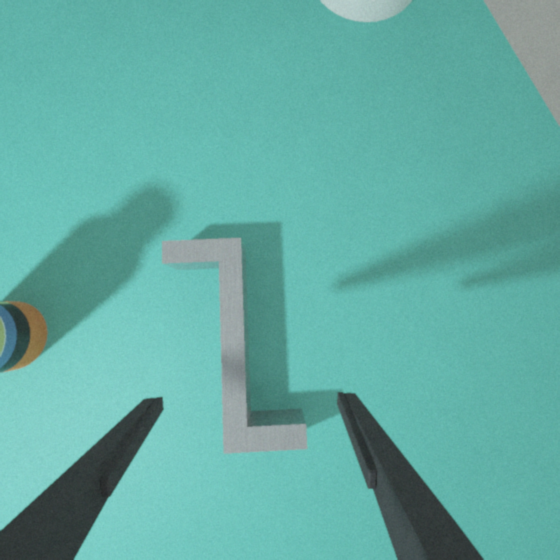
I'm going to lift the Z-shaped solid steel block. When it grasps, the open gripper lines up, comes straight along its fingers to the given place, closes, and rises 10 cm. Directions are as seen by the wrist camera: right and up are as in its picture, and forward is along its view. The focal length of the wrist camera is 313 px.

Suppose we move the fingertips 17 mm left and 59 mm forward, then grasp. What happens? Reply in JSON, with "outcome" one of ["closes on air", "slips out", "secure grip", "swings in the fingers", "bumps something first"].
{"outcome": "closes on air"}

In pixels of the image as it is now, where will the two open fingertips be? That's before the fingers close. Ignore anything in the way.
(171, 362) and (288, 360)

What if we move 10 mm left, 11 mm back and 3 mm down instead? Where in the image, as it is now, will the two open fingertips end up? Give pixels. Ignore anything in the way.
(122, 424) and (313, 419)

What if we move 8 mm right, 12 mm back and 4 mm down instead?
(172, 427) and (364, 421)

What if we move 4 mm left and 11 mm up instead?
(154, 373) and (327, 369)

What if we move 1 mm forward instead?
(164, 400) and (336, 396)
